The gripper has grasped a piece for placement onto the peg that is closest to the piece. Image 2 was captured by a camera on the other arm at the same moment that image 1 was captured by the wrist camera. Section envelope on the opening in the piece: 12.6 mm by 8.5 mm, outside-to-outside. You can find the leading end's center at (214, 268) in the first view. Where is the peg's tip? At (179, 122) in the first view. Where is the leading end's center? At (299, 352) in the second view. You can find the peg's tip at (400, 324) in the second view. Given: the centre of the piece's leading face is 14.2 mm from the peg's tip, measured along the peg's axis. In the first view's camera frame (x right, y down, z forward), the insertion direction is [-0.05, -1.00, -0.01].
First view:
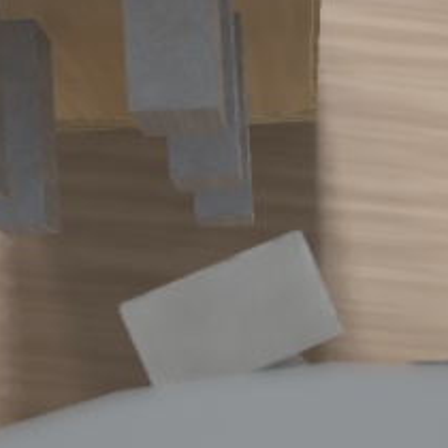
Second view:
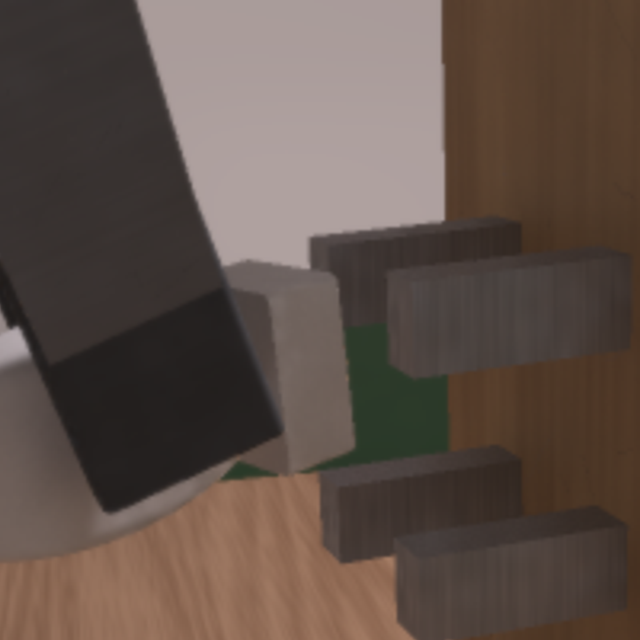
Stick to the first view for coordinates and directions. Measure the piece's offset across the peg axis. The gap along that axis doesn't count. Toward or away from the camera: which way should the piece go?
Toward the camera

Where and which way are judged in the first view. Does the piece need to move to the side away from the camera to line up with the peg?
No
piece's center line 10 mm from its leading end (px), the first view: (255, 362)

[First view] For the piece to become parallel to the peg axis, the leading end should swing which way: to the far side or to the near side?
far side

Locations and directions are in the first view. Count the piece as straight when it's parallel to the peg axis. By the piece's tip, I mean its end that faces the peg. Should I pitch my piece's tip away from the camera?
Yes.

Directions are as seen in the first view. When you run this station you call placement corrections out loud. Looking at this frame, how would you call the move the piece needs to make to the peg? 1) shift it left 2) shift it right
1
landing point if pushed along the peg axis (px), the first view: (206, 124)

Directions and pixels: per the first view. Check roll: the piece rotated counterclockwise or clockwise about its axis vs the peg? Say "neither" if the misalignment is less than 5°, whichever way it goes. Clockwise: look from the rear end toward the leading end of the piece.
neither
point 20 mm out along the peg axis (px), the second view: (247, 343)
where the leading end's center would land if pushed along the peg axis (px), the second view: (408, 338)
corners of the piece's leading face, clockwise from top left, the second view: (244, 257), (338, 273), (358, 452), (265, 423)
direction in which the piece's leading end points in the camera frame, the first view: [-0.39, -0.91, -0.11]
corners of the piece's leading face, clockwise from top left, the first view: (115, 306), (300, 227), (297, 237), (141, 303)

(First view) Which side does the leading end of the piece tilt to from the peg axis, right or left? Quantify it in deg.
20.5° left

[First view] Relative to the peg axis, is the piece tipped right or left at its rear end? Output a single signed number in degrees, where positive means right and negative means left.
20.5

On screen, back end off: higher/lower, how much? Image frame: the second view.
Lower, 9.4°

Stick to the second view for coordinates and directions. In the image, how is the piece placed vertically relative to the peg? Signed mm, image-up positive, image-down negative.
-1.9 mm
